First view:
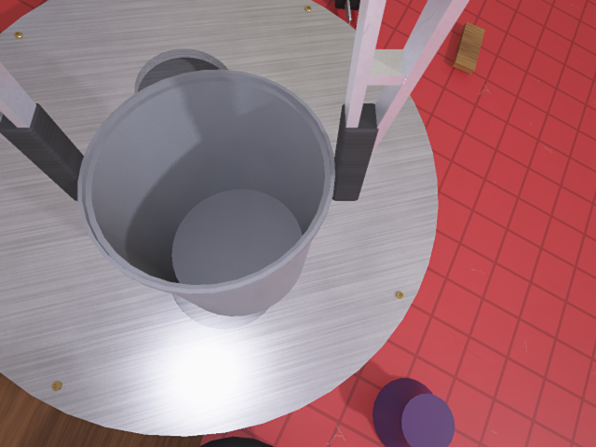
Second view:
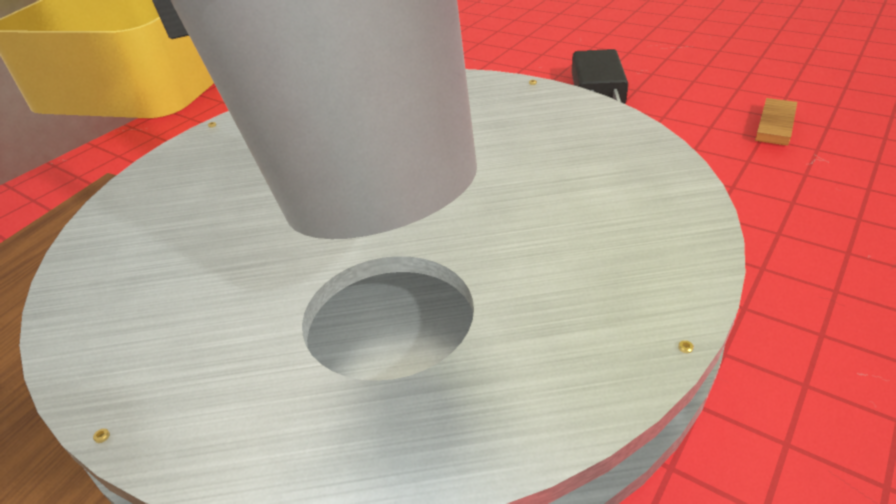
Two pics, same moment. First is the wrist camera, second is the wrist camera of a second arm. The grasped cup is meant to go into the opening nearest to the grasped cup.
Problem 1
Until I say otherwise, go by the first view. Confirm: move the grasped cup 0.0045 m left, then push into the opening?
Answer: Not yet. Swing the grasped cup's tail end 9 degrees right and 6 degrees down in the image, pivoting on its lower end. Then make that move, and push it straight in.
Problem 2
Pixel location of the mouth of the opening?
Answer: [226, 271]
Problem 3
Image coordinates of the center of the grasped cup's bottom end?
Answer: [238, 248]
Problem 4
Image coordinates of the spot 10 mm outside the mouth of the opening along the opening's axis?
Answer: [226, 267]
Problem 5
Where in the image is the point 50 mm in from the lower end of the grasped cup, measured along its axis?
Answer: [214, 185]
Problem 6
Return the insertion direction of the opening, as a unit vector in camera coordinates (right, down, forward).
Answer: [-0.16, 0.29, 0.94]
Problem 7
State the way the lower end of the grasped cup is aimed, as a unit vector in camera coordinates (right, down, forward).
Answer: [0.00, 0.40, 0.92]
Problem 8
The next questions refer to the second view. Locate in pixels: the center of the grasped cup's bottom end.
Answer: [380, 185]
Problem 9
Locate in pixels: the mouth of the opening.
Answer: [387, 311]
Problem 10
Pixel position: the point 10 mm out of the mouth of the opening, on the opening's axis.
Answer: [383, 288]
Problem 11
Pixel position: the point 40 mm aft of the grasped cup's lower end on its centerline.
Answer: [333, 32]
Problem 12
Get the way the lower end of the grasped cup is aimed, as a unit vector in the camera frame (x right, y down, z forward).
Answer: [0.22, 0.82, 0.52]
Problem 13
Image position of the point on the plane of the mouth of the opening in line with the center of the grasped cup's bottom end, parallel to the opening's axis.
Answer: [402, 310]
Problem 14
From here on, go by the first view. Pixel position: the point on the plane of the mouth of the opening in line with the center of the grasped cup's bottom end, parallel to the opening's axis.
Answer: [235, 270]
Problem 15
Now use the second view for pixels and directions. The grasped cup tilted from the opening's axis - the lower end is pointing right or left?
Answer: right
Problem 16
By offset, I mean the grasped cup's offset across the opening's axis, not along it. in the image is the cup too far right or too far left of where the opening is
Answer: too far right
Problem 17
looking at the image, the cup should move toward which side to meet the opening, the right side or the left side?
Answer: the left side
